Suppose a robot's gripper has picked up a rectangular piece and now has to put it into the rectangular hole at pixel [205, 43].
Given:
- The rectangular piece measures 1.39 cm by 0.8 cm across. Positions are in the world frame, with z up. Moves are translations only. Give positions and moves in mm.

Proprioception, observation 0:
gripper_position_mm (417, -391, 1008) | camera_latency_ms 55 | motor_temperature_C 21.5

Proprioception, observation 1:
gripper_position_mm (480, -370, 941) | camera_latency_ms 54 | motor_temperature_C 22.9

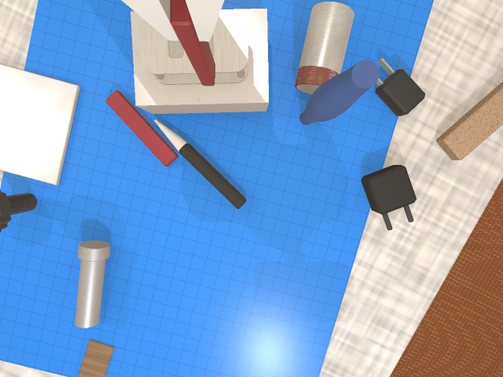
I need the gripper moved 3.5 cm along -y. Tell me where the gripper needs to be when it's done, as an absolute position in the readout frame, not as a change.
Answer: (480, -405, 941)

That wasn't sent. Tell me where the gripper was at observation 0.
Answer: (417, -391, 1008)
